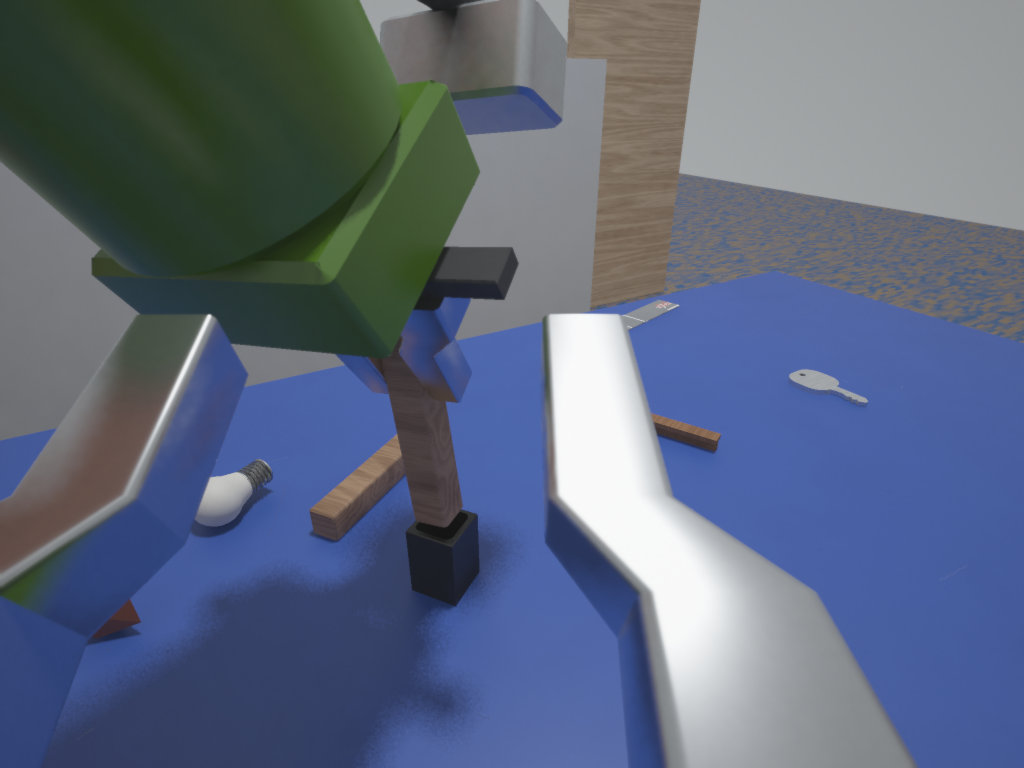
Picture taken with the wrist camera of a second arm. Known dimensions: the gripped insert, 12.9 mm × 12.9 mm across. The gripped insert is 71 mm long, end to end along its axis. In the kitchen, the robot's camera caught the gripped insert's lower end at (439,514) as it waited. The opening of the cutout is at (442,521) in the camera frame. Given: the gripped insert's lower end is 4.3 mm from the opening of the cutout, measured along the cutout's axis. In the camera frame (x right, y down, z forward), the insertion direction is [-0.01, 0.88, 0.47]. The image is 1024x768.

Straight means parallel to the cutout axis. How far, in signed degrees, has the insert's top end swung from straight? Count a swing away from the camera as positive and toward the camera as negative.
+2°
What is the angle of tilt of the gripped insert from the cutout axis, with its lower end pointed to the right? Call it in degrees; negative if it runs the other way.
+5
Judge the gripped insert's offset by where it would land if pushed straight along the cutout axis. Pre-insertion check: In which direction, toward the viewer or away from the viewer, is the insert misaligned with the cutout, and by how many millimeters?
Toward the viewer, 1 mm
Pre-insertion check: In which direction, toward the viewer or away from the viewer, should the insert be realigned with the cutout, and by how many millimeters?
Away from the viewer, 1 mm
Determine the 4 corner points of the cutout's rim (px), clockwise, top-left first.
(435,504), (470,514), (450,541), (412,528)
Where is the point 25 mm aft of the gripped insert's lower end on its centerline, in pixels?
(428,453)
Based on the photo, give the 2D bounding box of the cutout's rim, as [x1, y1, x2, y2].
[412, 504, 470, 541]
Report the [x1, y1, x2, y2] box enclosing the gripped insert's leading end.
[416, 501, 462, 528]
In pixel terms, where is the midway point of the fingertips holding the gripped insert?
(420,381)
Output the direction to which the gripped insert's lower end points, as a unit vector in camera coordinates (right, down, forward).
[0.09, 0.89, 0.44]
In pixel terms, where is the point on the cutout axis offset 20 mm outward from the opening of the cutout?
(438,475)
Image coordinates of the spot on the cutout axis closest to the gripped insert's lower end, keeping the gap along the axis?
(441,512)
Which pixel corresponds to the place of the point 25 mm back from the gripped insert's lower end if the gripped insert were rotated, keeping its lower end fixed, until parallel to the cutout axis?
(435,454)
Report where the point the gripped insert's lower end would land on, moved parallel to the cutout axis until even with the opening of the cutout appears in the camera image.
(440,523)
